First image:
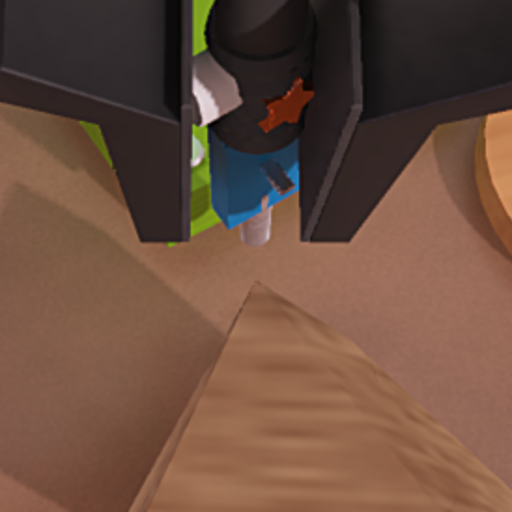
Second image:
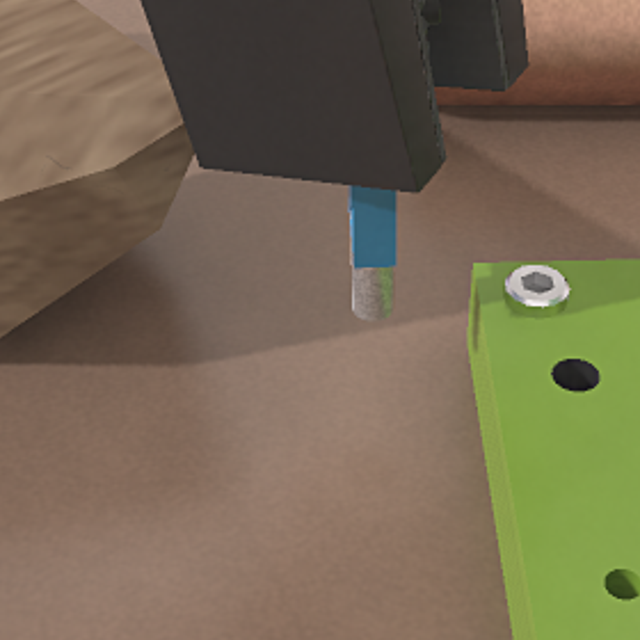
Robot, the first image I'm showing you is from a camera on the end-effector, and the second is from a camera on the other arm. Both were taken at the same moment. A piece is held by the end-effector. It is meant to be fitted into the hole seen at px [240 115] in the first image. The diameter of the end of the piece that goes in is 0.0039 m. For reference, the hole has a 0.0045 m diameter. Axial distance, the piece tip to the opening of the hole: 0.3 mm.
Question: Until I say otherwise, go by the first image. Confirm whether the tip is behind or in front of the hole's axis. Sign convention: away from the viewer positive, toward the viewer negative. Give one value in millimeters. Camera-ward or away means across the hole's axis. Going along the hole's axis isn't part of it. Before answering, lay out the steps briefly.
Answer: The first image: tip at [254, 234], hole at [240, 115]
The second image: tip at [373, 309], hole at [575, 375]
Let g be the gap along the axis, d the offset away from the first image's camera, and s the offset to the right in the first image
s ≈ 3.6 mm
In the first image it looks -14.4 mm out along the axis: 0.68 g + 0.74 d - 0.02 s = -14.4
In the second image it looks 3.3 mm out along the axis: 0.74 g - 0.27 d - 0.62 s = 3.3
Solving: g = 0.3 mm, d = -19.6 mm
So: -19.6
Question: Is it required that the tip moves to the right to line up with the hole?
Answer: no
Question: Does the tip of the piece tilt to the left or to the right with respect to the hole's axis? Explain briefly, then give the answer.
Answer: Tip at [254, 234]
30 mm back along its center line: [259, 70]
If it were straight, that would be at [279, 53]
The difference has a component of 18.3 px to the left
At about 10.39 px/mm, that's 18.3 / 10.39 = 1.8 mm
Its top leans asin(1.8 / 30) = 3° that way, so its tip points to the right
So: right
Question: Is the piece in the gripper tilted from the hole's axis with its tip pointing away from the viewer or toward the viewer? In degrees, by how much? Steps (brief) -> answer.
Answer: If it were straight, the piece would be seen about 35° from end-on
It's seen about 31° from end-on
Its top leans 35 - 31 = 4° toward the viewer, so its tip points away from the viewer
So: away, 4°
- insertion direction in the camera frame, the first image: [0.00, 0.39, 0.92]
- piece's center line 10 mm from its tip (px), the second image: [371, 219]
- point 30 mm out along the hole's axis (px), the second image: [616, 93]
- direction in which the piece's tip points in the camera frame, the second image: [-0.01, 0.80, 0.60]
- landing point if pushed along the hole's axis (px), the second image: [373, 312]
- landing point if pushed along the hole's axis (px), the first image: [254, 235]
